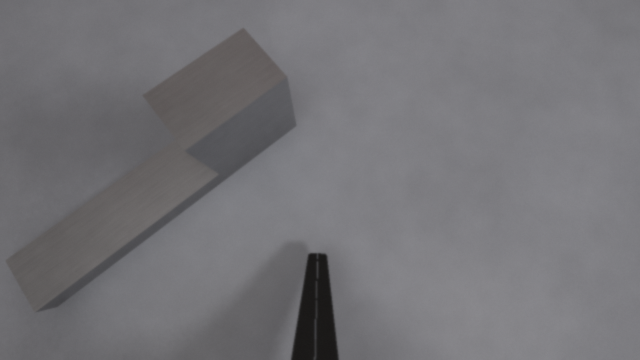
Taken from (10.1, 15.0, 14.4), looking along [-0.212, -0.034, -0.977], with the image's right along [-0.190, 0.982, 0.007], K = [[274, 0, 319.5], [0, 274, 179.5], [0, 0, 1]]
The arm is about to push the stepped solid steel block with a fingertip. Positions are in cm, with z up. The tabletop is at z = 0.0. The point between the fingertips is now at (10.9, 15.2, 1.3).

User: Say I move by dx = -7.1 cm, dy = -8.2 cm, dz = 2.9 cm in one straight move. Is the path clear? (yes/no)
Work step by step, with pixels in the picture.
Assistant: Path of the gripper's tip: (317, 257) to (160, 53)
Height above the table: 1.3 cm to 4.2 cm
After 6.1 cm, a finger hits the stepped solid steel block at (222, 143).
Answer: no

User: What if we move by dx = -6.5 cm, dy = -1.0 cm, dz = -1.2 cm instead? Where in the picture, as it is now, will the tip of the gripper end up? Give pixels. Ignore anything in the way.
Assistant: (321, 132)

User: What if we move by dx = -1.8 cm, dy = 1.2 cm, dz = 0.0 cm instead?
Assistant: (349, 223)

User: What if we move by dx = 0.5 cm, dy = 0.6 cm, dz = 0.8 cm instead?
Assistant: (327, 273)

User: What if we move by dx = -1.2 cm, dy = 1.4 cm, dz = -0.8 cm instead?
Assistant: (350, 238)

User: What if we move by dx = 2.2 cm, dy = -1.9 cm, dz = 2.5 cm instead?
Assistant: (253, 314)
